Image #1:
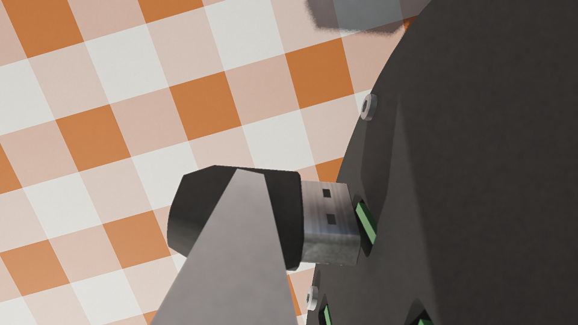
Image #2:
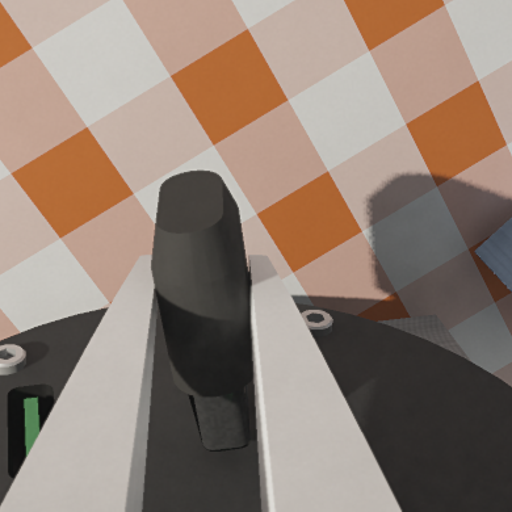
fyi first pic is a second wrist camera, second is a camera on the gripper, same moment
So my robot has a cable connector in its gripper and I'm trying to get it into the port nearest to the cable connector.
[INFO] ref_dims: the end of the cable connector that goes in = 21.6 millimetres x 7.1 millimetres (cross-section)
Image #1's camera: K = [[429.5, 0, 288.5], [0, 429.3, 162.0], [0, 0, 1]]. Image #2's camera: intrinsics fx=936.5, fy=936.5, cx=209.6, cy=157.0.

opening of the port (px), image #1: [361, 220]
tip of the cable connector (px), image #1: [351, 221]
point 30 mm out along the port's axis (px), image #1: [227, 192]
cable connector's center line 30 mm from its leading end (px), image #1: [208, 211]
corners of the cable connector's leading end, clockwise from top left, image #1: [346, 180], [362, 240], [356, 269], [341, 206]
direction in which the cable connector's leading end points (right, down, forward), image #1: [0.99, 0.08, 0.06]
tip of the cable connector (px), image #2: [225, 401]
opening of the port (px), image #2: [214, 404]
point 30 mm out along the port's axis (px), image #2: [215, 242]
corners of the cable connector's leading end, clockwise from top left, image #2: [203, 362], [245, 356], [250, 447], [202, 452]
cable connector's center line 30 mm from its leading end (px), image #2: [196, 237]
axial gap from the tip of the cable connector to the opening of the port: 3.5 mm
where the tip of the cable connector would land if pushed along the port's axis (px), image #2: [225, 419]
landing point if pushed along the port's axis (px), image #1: [366, 224]
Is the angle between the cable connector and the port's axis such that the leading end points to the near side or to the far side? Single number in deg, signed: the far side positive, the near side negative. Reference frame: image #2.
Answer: 1
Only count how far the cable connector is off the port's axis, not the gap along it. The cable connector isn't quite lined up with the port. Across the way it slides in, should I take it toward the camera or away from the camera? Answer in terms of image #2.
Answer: away
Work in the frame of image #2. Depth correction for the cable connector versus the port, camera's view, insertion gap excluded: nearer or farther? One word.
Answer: farther
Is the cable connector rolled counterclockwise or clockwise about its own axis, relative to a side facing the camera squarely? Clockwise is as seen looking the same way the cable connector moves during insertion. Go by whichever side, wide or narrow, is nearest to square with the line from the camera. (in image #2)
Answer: clockwise
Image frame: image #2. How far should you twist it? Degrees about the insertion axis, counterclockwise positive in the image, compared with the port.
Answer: +12
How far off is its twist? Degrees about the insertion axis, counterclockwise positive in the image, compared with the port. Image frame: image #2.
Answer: -12
